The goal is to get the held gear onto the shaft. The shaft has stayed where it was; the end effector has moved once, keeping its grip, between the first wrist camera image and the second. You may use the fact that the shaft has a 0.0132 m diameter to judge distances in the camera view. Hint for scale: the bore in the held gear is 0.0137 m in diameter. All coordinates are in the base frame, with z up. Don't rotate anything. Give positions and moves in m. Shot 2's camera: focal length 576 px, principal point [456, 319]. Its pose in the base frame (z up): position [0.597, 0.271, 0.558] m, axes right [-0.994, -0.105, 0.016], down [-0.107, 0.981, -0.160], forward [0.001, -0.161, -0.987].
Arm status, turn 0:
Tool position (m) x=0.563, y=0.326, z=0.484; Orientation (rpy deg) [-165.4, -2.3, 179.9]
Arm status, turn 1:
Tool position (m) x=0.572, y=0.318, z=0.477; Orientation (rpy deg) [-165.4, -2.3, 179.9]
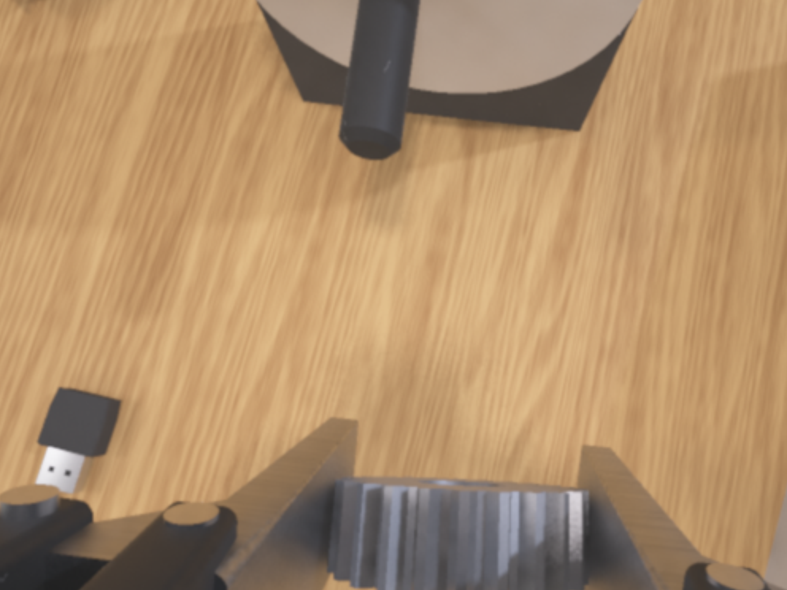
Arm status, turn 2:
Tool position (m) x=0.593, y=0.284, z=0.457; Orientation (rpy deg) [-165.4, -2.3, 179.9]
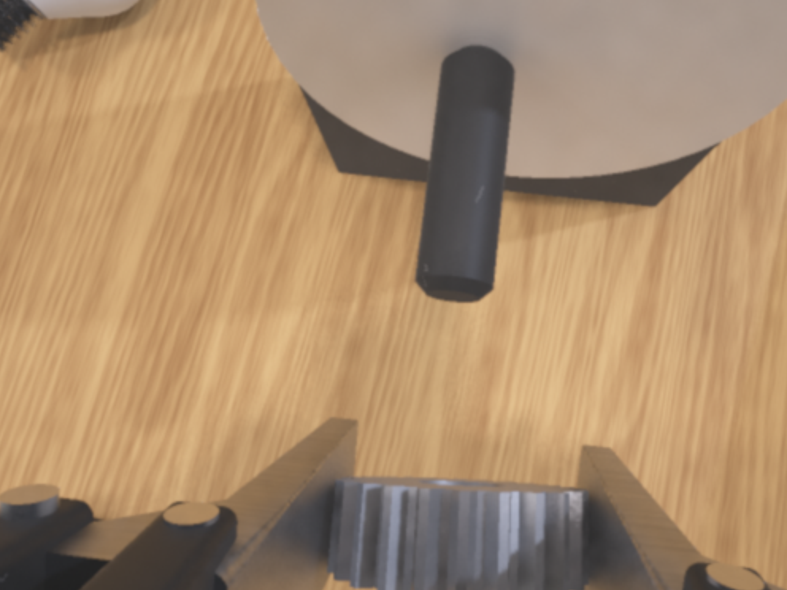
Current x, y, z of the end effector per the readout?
x=0.593, y=0.284, z=0.457
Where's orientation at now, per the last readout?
[-165.4, -2.3, 179.9]
